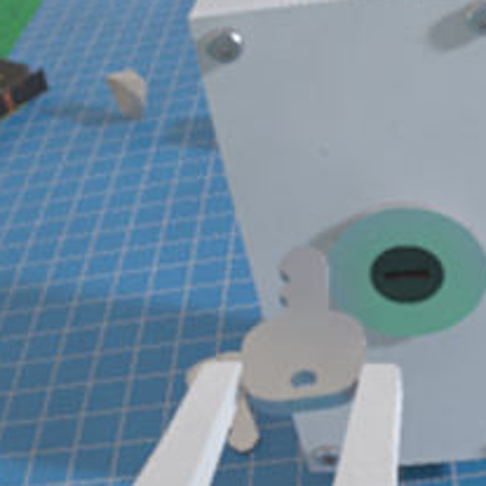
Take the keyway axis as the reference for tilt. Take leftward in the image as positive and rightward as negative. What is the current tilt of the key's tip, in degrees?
6°
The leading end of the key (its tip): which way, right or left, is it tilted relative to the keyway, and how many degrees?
Left, 6°
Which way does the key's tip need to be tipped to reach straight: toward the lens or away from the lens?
Toward the lens, by 2°.
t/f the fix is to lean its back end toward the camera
false
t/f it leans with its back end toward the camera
true
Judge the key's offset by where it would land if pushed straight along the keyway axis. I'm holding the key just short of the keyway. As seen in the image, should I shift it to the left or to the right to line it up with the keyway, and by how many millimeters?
To the right, 19 mm
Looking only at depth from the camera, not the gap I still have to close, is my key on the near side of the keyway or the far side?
It's on the near side.
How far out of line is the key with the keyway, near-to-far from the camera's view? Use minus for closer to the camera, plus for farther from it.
-13 mm
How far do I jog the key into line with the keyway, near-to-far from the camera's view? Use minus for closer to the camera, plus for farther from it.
+13 mm
